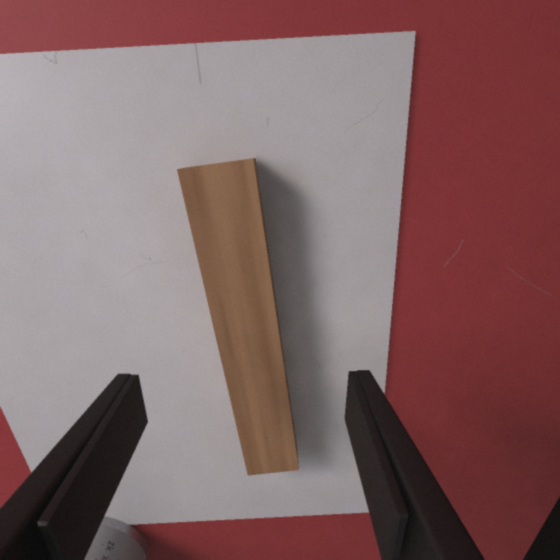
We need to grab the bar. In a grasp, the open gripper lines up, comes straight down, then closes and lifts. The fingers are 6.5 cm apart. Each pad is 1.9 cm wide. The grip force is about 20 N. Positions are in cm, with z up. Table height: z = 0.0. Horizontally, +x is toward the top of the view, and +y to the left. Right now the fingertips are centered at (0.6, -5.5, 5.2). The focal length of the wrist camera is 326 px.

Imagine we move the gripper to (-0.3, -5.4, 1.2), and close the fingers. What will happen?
It's held firmly, and lifts cleanly.

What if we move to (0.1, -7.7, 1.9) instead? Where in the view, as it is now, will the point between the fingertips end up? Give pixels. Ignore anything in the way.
(304, 350)

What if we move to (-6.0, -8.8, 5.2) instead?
(335, 527)
